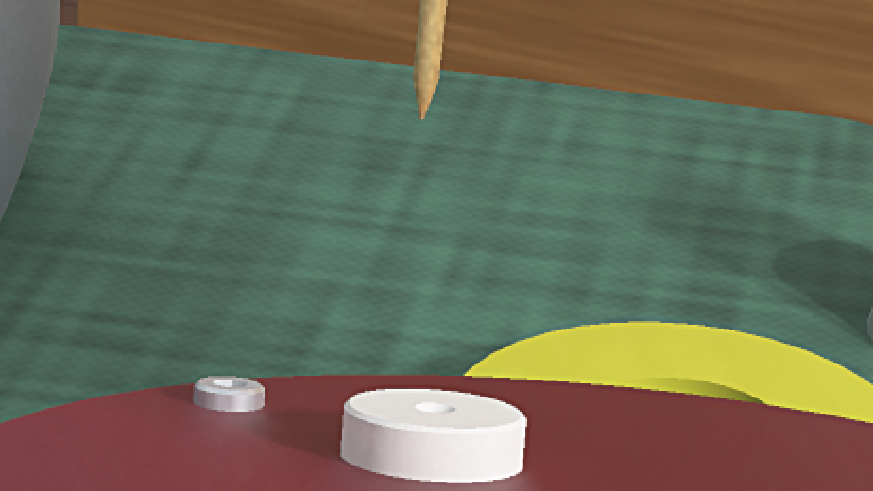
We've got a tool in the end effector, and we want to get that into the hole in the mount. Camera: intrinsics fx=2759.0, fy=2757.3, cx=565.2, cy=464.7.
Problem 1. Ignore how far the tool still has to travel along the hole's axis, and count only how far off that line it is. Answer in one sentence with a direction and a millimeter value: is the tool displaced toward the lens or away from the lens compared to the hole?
It is displaced 3.0 mm toward the lens.

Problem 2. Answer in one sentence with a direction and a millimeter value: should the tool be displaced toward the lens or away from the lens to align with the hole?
It should be displaced 3.0 mm away from the lens.

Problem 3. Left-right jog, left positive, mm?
-2.9 mm
